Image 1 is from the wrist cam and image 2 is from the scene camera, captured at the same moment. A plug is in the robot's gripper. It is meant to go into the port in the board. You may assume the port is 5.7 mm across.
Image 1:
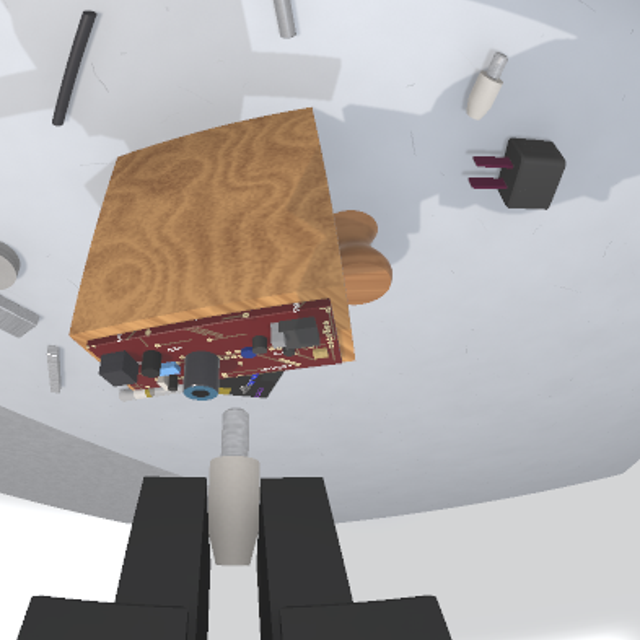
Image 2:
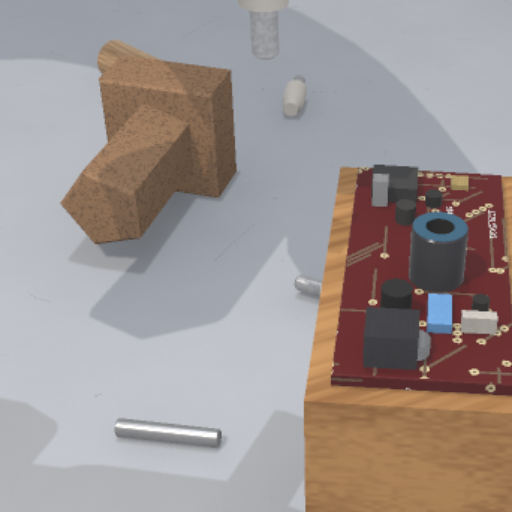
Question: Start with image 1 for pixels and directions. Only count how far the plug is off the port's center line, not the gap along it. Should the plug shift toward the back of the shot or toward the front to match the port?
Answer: Toward the back
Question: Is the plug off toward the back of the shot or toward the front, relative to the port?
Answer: Toward the front
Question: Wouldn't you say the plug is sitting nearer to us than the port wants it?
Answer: Yes
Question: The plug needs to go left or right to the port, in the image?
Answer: Left
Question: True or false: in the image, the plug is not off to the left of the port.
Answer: True
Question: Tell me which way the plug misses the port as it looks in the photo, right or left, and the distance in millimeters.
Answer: Right, 8.9 millimeters
